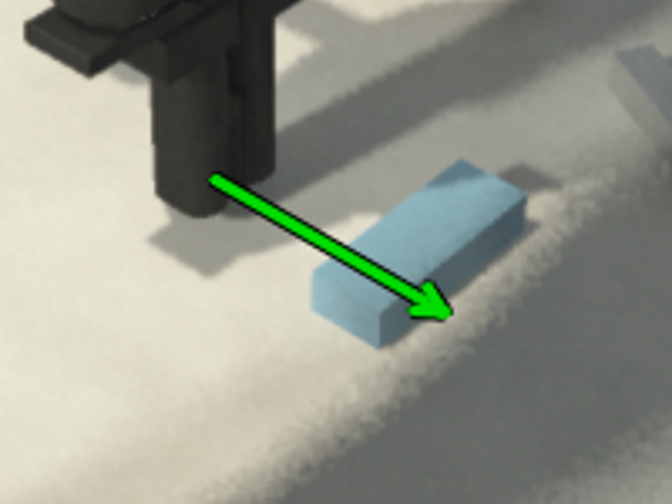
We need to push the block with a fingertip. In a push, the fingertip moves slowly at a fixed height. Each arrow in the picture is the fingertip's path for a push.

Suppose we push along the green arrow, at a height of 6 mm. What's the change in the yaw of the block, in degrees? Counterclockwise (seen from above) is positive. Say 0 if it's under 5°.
59
